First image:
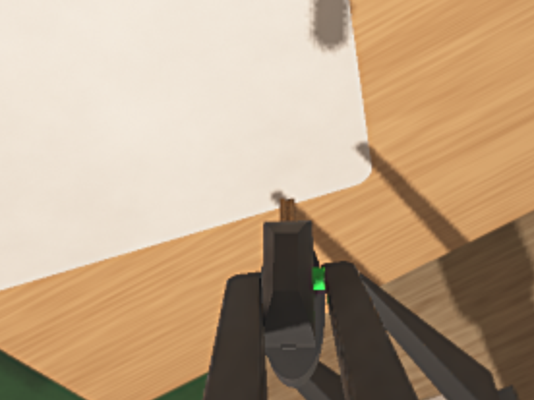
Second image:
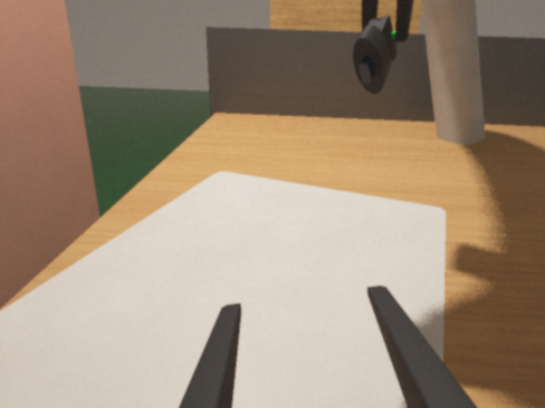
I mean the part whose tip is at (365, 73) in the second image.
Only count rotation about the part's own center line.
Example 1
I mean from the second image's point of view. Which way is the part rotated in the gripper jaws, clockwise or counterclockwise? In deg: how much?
counterclockwise, 6.5°
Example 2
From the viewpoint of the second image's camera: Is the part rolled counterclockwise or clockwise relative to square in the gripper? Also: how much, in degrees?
counterclockwise, 6.5°
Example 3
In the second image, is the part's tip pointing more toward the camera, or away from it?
toward
